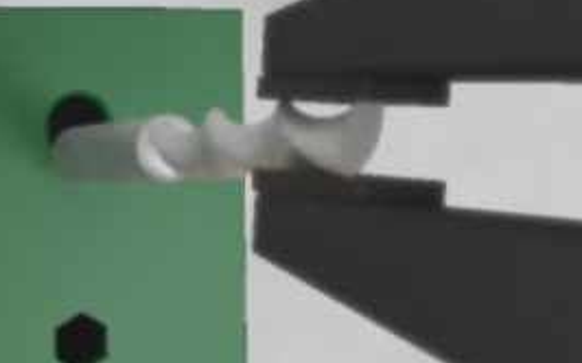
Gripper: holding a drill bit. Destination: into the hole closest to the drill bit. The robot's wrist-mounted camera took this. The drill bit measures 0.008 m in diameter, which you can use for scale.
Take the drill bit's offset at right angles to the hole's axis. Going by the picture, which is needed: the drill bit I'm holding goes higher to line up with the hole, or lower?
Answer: higher
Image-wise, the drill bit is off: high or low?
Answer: Low
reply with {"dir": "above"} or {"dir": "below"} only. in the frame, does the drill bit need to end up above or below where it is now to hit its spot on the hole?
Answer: {"dir": "above"}
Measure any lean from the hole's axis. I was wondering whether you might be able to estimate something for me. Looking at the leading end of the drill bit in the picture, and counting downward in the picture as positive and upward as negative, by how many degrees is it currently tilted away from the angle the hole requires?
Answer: +3°
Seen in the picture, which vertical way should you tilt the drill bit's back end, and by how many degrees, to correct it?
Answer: Down, 3°
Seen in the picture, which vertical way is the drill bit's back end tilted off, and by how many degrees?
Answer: Up, 3°
